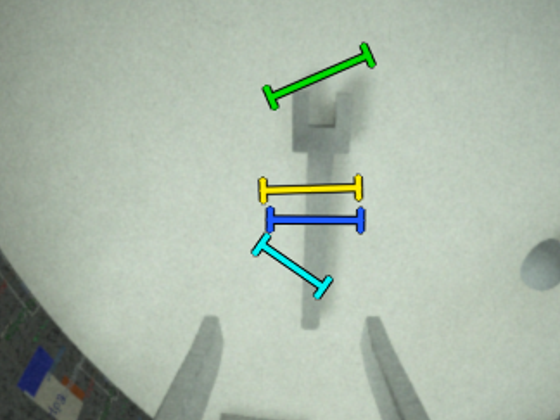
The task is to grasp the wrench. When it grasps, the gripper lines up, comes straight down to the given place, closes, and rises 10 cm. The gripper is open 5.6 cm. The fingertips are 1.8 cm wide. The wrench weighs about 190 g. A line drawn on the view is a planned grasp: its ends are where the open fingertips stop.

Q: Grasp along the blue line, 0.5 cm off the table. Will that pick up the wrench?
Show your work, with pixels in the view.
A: Open fingertips: (270, 219) and (360, 220)
Way in: clear.
The fingers overlap it by 0.4 cm from their tips.
Width at the pads: 1.4 cm
Once gripped, the pads press on it head-on.
Weight: about 190 g
Center of mass: (316, 221), 0.1 cm horizontally from the middle of where it's gripped
The pads can hold that.
Answer: Yes
